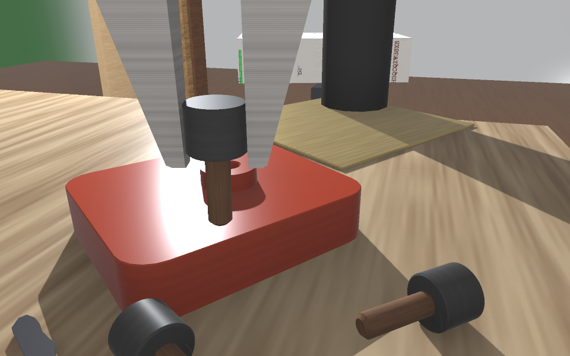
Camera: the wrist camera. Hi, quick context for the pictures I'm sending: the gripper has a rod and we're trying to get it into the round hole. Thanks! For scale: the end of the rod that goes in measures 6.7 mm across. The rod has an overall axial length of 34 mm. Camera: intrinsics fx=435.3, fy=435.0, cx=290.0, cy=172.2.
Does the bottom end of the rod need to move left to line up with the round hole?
No
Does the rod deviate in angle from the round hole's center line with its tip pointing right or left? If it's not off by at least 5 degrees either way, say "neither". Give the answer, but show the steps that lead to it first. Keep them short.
Tip at (220, 222)
30 mm back along its center line: (215, 117)
If it were straight, that would be at (213, 117)
The difference has a component of 2.1 px right
At about 4.01 px/mm, that's 2.1 / 4.01 = 0.5 mm
Its top leans asin(0.5 / 30) = 1° that way, so its tip points left
Answer: neither
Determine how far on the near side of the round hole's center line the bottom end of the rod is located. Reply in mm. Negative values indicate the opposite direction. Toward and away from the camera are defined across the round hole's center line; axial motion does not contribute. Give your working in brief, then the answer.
Tip at (220, 222), round hole at (228, 164)
Gap along the axis ≈ 0.2 mm
Pushed straight in, it lands at (220, 222)
Its miss has a component of 56.1 px to the near side
Scale that way ≈ 1.23 px/mm
Offset = 56.1 / 1.23 = 45.6 mm
Answer: 45.6
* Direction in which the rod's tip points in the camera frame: [-0.02, 0.92, 0.39]
